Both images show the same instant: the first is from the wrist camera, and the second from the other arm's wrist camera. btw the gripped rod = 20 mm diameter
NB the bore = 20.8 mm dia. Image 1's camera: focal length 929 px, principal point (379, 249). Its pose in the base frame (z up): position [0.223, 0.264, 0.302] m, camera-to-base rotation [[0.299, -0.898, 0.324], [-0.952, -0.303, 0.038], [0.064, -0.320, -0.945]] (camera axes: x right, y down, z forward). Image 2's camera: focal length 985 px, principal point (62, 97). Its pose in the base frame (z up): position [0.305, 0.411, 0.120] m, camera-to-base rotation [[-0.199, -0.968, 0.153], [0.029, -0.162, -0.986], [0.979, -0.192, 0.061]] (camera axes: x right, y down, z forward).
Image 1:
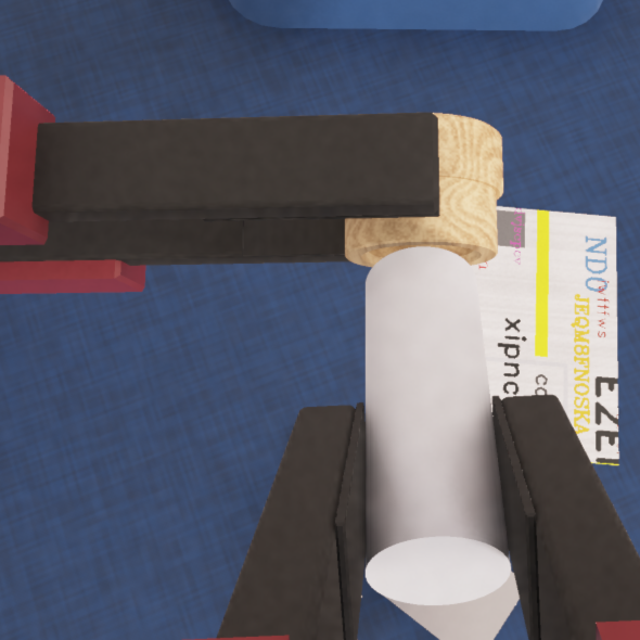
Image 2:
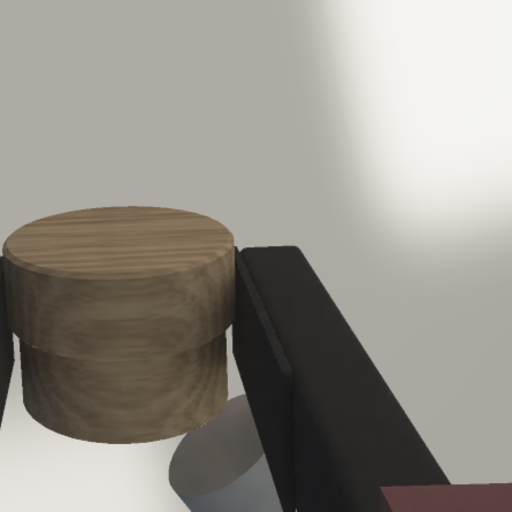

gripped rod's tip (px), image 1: (420, 286)
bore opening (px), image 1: (421, 256)
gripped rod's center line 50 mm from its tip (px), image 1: (436, 544)
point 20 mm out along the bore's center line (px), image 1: (422, 359)
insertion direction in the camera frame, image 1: [-0.01, -0.98, 0.20]
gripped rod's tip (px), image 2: (223, 442)
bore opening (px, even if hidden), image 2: (124, 394)
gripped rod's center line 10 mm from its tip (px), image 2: (262, 491)
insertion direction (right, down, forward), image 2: [-0.06, -0.99, -0.16]
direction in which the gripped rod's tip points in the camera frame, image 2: [-0.61, -0.78, -0.14]
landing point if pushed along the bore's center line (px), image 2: (221, 390)
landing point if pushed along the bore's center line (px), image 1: (420, 242)

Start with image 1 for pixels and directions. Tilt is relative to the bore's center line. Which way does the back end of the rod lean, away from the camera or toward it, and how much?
Toward the camera, 34.2 degrees.

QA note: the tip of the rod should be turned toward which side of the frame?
Right

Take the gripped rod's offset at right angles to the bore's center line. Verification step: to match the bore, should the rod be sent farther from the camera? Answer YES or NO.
YES

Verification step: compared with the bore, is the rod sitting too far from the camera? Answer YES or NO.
NO

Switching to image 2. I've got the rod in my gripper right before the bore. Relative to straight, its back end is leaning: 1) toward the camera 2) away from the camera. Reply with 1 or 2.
2
